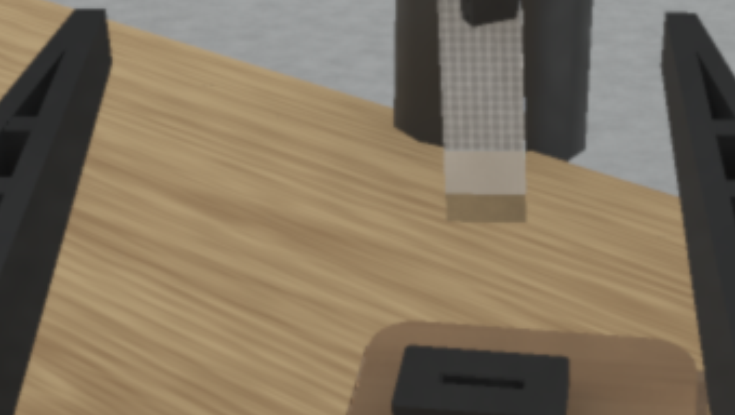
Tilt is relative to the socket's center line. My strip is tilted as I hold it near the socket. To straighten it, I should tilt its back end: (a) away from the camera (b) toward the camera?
b

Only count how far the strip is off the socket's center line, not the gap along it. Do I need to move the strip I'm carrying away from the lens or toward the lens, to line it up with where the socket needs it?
I need to move it toward the lens.

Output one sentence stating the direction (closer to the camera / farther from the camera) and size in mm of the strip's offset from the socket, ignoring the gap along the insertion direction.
The strip is 3.6 mm farther from the camera.

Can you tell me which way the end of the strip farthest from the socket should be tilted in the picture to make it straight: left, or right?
Right
